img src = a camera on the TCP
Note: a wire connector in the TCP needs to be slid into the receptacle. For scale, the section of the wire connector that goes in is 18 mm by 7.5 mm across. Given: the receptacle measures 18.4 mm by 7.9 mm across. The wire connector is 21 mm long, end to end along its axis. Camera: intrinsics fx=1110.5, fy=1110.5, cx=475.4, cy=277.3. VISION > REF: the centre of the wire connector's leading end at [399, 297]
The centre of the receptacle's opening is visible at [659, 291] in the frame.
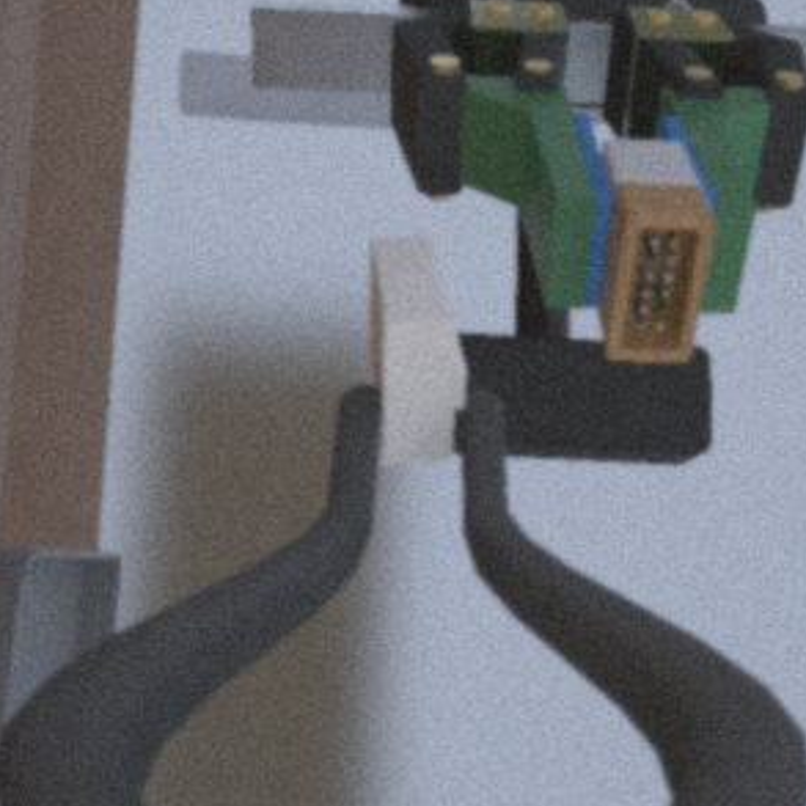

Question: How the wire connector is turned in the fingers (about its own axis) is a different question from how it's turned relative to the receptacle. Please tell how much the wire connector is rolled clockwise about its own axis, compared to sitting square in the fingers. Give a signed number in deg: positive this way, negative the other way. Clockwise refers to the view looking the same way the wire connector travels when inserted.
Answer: 0
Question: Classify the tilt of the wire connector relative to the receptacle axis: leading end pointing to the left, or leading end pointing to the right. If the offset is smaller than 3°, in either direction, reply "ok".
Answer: left
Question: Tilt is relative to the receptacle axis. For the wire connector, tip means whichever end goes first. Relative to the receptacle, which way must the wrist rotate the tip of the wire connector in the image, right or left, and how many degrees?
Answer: Right, 8 degrees
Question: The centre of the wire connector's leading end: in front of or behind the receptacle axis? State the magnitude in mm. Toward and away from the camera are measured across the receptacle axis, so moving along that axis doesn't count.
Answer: 4.5 mm in front
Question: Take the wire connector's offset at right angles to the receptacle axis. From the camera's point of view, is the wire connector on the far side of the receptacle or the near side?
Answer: The near side
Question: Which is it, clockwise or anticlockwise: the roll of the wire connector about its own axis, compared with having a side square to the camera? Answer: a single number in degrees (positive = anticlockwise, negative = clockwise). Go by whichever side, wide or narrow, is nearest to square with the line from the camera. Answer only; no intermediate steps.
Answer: -11
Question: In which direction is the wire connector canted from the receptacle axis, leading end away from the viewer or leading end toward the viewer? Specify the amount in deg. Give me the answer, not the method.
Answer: 1° toward
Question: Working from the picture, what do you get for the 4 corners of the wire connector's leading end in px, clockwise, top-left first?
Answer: [369, 236], [430, 234], [426, 354], [369, 357]
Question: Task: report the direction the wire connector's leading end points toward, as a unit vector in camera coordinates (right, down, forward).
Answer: [-0.17, -0.51, 0.85]
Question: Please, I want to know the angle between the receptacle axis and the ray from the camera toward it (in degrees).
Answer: 33
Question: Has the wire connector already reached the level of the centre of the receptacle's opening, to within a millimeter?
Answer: yes
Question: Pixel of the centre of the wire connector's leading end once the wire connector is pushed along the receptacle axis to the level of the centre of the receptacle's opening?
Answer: [399, 294]
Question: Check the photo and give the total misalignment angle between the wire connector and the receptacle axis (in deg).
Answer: 8
